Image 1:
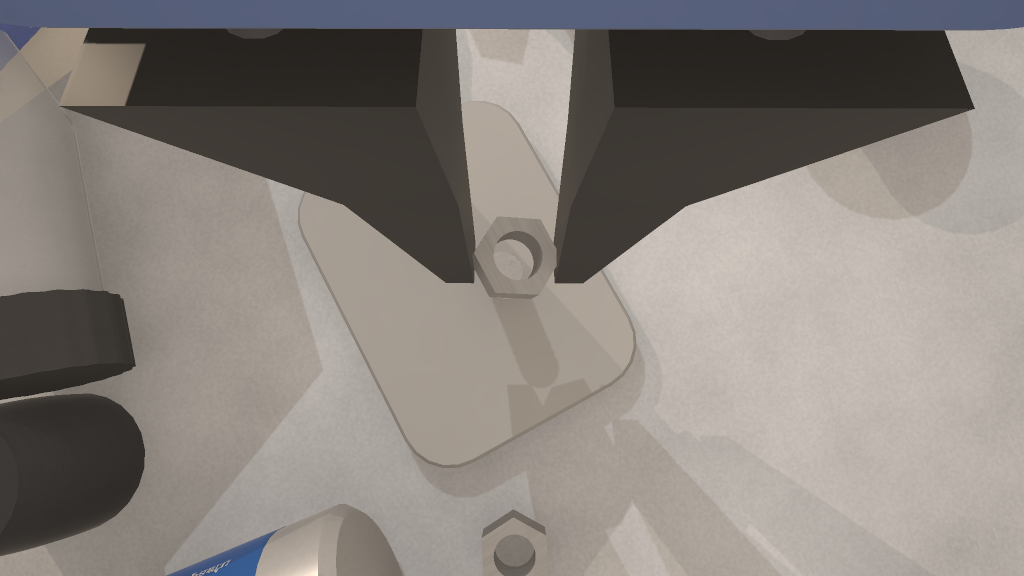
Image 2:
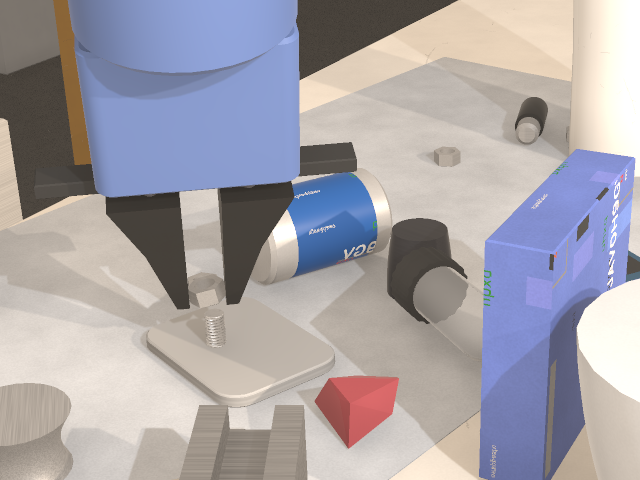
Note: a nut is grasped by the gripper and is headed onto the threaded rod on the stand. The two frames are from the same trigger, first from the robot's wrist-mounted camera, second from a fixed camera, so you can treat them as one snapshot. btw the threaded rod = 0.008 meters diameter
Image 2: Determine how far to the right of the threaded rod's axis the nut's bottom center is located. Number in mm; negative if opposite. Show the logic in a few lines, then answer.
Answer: Bottom at (209, 298), threaded rod at (214, 313)
Gap along the axis ≈ 6.7 mm
Pushed straight on, it lands at (210, 314)
Its miss has a component of 3.6 px to the left
Scale that way ≈ 2.57 px/mm
Offset = 3.6 / 2.57 = 1.4 mm
So: -1.4
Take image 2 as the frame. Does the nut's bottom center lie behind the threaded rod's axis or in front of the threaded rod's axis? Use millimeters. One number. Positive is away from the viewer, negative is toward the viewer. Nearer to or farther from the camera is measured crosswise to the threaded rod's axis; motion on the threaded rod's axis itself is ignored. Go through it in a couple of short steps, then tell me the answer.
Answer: Bottom at (209, 298), threaded rod at (214, 313)
Gap along the axis ≈ 6.7 mm
Pushed straight on, it lands at (210, 314)
Its miss has a component of 0.6 px toward the viewer
Scale that way ≈ 1.2 px/mm
Offset = 0.6 / 1.2 = 0.5 mm
So: -0.5
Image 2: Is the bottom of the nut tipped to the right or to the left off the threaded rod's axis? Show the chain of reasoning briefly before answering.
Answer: Bottom at (209, 298)
10 mm back along its center line: (202, 276)
If it were straight, that would be at (207, 275)
The difference has a component of 5.0 px to the left
At about 2.61 px/mm, that's 5.0 / 2.61 = 1.9 mm
Its rear end leans asin(1.9 / 10) = 11° that way, so its bottom points to the right
So: right
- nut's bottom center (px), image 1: (510, 262)
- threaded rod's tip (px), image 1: (503, 271)
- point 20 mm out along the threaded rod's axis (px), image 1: (501, 250)
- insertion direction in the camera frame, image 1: [0.00, 0.13, 0.99]
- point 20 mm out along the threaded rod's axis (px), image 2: (210, 267)
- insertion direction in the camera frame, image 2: [0.04, 0.91, 0.42]
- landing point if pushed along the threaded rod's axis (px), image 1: (510, 268)
